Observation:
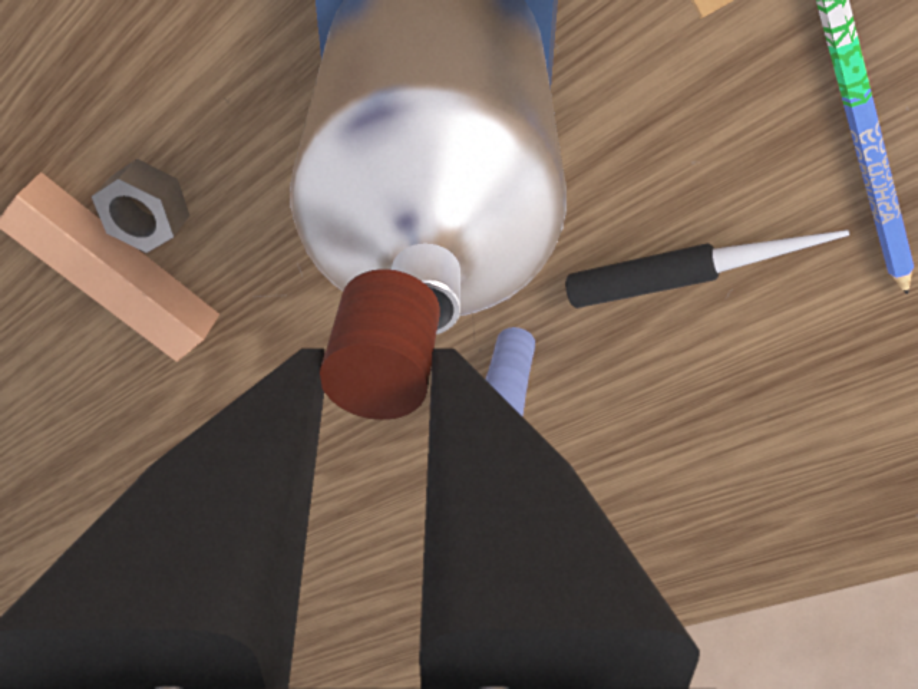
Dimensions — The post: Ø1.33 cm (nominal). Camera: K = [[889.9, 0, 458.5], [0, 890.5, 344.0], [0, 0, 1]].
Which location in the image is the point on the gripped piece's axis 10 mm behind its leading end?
(381, 346)

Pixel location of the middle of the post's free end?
(424, 309)

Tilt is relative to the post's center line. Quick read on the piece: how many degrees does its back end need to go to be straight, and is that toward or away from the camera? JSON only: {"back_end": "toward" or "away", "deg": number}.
{"back_end": "toward", "deg": 2.3}

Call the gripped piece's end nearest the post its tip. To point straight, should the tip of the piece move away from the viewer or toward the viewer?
away

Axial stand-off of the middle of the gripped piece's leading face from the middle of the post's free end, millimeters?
5 mm

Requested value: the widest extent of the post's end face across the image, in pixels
72

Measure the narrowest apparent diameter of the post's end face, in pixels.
55

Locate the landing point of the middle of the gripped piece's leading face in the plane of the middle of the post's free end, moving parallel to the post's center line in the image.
(392, 289)

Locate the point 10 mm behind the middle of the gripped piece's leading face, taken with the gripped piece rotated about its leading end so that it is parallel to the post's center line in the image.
(387, 345)

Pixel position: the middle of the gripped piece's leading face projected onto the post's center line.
(423, 326)

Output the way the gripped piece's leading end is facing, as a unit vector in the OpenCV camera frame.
[0.09, -0.69, 0.72]

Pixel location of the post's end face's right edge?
(460, 312)

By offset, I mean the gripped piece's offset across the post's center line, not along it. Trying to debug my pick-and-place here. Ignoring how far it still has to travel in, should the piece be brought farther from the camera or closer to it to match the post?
Farther

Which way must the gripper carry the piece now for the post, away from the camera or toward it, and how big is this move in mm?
Away from the camera, 4 mm.

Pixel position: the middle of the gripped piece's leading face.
(390, 306)

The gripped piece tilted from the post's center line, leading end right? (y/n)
yes

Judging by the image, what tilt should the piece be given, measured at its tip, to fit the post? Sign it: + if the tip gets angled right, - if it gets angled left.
-5.1°

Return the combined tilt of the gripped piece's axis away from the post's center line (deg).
5.6
